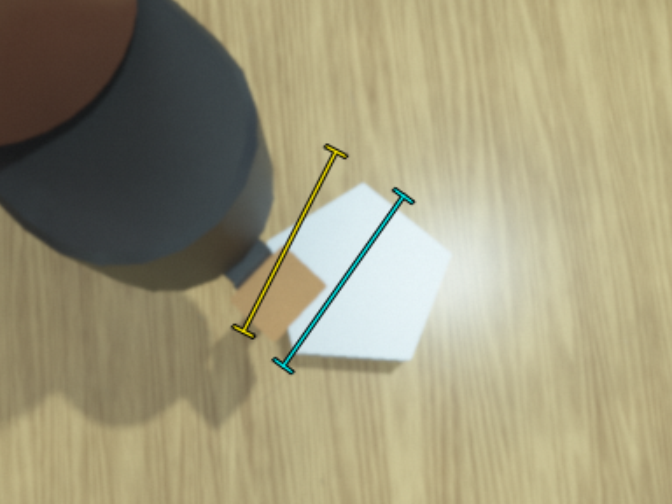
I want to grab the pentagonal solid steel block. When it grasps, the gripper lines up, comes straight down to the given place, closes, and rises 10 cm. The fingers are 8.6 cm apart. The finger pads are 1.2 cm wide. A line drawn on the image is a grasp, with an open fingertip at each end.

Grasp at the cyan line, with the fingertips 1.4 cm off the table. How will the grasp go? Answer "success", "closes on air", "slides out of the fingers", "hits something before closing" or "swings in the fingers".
success
